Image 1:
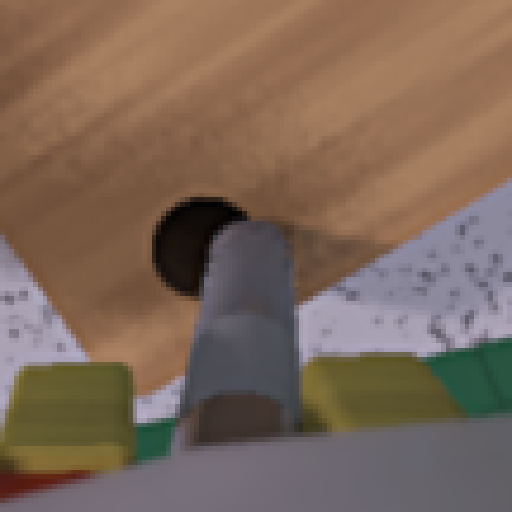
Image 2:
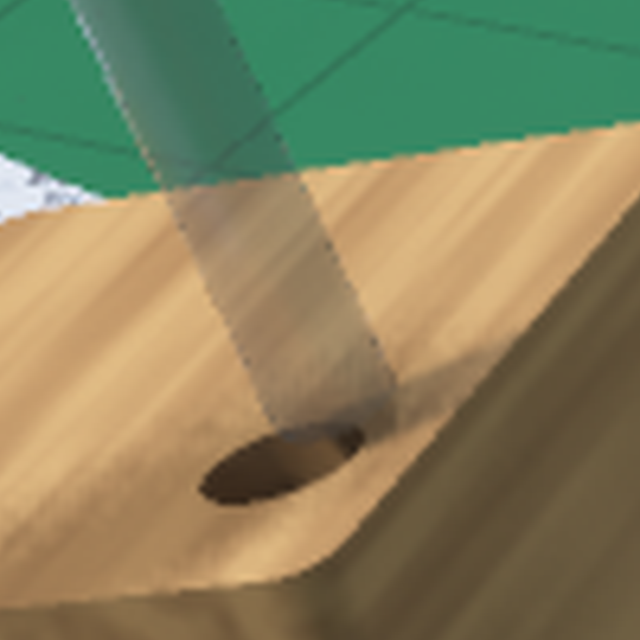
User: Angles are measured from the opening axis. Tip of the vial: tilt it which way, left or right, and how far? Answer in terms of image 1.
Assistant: 5° to the left
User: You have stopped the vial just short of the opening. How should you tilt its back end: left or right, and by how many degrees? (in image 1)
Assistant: Right, 5°
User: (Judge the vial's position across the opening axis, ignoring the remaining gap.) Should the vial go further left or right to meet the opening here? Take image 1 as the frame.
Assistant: left
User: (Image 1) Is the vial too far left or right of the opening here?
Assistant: right
